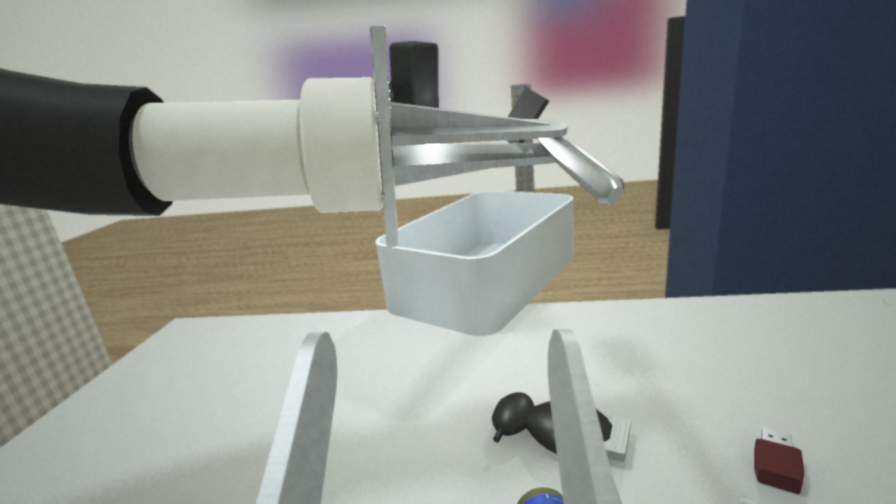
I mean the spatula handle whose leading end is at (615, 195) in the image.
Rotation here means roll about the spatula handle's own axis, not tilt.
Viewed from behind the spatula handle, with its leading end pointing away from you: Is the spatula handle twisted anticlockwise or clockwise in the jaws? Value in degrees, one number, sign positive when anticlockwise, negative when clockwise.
30
